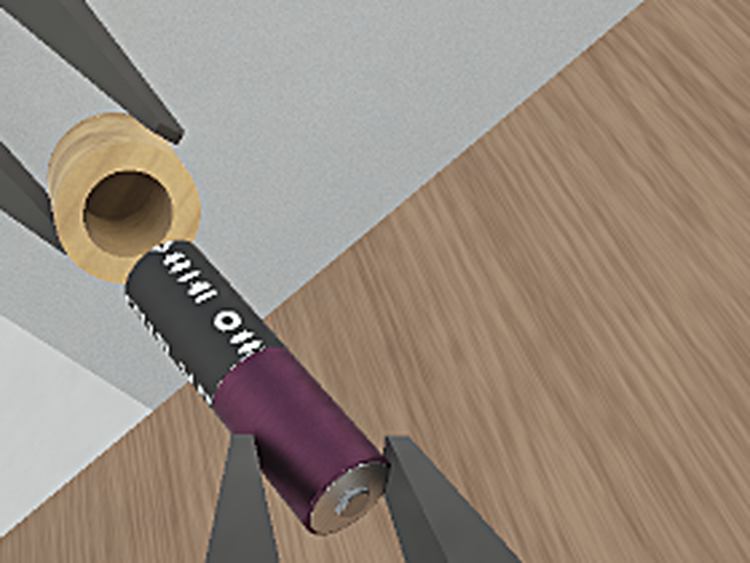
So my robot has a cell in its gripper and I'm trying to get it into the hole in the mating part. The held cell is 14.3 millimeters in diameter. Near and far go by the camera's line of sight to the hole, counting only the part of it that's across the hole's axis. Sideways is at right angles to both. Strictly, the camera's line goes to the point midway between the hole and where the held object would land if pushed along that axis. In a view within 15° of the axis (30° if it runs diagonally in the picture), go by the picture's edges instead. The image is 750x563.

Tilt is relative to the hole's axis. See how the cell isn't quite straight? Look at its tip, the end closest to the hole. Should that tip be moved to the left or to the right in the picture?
Right

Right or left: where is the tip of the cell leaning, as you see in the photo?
left

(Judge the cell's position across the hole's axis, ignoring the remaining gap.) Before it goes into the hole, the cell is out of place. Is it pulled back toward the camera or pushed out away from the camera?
Pushed out

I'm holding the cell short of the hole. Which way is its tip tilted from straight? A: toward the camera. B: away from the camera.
A

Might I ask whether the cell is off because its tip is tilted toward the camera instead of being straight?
Yes

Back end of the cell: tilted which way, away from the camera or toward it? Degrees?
Away from the camera, 30°

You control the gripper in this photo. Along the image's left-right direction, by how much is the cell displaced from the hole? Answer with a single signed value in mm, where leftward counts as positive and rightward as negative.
-1.2 mm
